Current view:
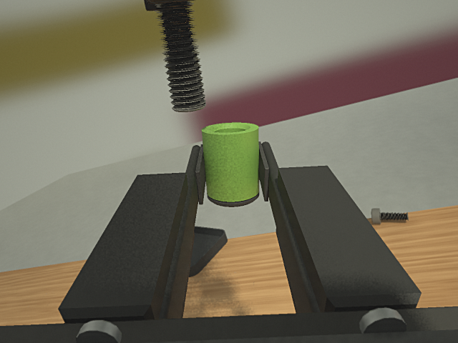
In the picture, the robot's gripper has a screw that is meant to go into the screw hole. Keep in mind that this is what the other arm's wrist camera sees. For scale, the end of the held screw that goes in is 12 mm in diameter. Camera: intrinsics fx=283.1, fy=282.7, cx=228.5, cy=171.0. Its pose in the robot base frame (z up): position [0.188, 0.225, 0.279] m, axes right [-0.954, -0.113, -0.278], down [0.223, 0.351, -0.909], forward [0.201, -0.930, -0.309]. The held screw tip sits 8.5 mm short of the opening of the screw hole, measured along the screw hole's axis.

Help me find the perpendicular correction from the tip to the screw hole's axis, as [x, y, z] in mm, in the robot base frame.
[-12.6, -5.3, -3.0]
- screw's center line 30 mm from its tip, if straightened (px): (179, 8)

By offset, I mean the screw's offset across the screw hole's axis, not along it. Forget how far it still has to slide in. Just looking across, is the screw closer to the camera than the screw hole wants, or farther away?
closer
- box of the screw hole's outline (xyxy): [213, 124, 246, 131]

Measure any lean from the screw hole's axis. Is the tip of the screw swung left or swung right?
It's swung right.

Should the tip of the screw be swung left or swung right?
It should be swung left.
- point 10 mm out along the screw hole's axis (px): (228, 99)
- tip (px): (189, 107)

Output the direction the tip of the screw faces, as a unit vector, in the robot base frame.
[0.20, -0.12, -0.97]

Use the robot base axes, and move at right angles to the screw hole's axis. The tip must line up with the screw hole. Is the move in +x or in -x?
-x
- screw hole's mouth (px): (230, 128)
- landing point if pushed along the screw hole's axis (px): (191, 132)
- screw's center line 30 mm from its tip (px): (174, 6)

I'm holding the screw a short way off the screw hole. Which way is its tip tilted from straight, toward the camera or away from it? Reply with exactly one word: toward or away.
away

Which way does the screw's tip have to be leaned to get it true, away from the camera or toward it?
Toward
